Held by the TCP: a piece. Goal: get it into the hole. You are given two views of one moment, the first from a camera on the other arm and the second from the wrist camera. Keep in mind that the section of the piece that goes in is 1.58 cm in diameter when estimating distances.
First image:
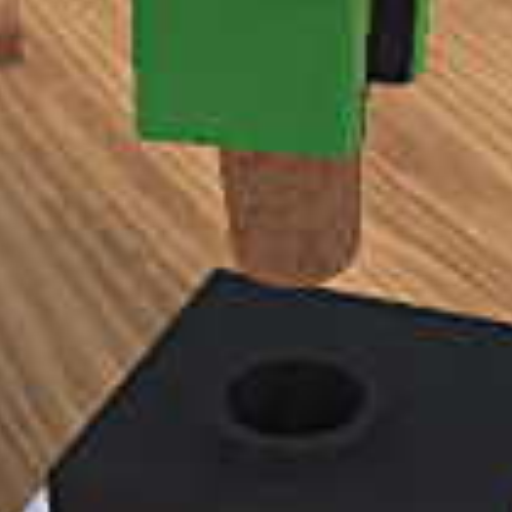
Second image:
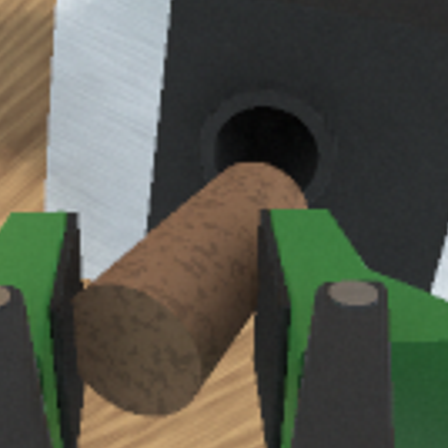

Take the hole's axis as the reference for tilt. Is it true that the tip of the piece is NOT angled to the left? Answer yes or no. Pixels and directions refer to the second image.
yes
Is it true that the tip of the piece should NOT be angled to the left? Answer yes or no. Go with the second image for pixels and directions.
no
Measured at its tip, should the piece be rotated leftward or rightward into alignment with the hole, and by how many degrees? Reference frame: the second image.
Leftward, 14°
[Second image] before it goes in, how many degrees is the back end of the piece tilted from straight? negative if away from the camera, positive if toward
-4°
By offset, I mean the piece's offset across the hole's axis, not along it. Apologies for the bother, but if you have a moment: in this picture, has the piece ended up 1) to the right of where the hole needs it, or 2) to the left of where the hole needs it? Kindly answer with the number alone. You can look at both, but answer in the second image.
1
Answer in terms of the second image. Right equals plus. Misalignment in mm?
1.1 mm
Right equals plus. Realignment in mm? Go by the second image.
-1.1 mm
